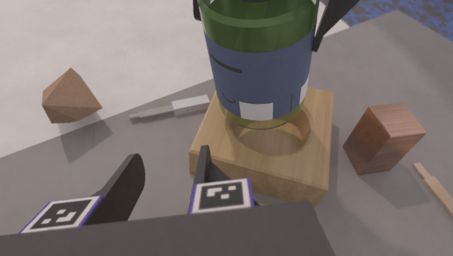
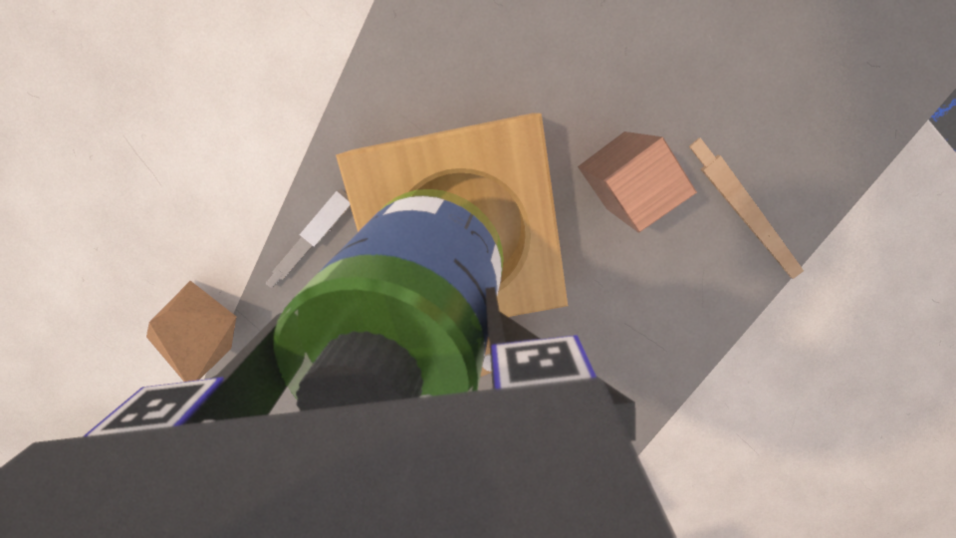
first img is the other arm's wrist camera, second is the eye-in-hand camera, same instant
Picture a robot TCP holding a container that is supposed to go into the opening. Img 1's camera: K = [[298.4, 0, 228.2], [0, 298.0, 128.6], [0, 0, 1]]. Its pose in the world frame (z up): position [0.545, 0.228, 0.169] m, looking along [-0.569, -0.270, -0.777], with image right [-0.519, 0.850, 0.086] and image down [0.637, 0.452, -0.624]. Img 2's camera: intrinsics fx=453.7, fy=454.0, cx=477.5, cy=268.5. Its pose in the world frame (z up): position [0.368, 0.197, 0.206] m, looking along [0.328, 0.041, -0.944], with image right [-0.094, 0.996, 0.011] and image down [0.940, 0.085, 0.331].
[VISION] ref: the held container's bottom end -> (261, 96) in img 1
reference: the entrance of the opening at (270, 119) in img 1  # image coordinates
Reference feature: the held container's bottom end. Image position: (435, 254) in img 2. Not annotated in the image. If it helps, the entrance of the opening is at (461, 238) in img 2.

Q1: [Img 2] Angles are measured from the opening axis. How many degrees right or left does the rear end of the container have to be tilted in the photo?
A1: 7° right.
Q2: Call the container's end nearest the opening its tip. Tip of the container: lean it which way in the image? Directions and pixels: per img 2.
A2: Left
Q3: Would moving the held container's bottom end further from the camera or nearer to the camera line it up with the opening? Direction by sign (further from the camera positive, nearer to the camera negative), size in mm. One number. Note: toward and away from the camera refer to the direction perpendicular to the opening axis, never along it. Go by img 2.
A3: -3.0
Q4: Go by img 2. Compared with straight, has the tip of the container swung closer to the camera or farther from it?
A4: closer
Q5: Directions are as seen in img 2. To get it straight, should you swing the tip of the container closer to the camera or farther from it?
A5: farther
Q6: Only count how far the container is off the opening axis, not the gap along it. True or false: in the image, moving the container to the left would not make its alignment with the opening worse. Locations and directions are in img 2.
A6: False
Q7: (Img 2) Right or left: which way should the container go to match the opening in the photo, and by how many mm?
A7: Right, 9.0 mm
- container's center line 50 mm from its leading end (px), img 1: (258, 25)
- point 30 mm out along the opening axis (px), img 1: (281, 85)
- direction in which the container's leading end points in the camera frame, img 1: [0.11, 0.58, 0.81]
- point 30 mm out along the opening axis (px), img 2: (459, 261)
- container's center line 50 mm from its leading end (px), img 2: (395, 329)
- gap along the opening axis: 17.0 mm
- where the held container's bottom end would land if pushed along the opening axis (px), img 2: (438, 241)
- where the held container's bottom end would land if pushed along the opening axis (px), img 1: (256, 115)
